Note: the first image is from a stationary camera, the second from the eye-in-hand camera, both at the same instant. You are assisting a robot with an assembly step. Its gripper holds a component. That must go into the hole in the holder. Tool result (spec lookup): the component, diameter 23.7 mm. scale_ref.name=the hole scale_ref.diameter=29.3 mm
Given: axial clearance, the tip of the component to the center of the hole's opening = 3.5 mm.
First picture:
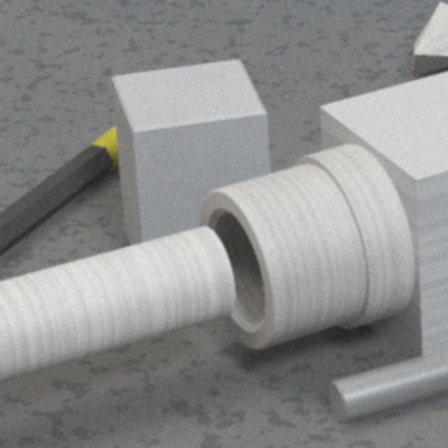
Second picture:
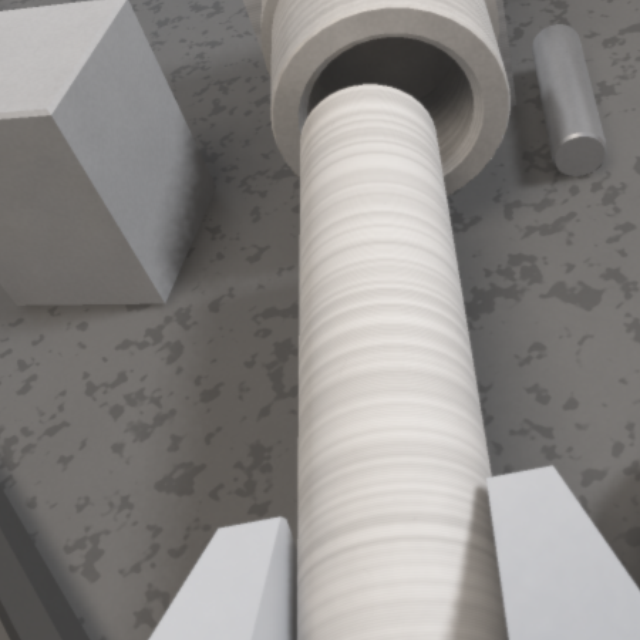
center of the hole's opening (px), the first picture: (235, 270)
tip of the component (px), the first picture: (214, 271)
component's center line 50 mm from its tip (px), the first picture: (25, 325)
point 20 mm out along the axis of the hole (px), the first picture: (162, 292)
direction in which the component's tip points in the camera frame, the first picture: [0.83, -0.22, 0.52]
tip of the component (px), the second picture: (368, 144)
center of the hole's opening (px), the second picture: (391, 119)
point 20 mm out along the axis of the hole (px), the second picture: (401, 192)
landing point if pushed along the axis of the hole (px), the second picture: (367, 132)
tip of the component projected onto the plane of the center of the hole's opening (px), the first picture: (227, 268)
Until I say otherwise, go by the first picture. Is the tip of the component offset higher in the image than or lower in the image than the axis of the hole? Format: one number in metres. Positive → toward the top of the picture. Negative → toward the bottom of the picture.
0.0011
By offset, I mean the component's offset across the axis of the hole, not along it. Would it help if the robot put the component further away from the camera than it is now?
No
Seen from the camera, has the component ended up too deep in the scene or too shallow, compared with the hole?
Too deep
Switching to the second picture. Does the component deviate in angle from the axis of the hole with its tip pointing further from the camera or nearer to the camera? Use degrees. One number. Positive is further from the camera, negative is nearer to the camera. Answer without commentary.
0
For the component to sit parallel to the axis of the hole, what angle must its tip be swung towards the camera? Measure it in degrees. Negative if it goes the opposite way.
0
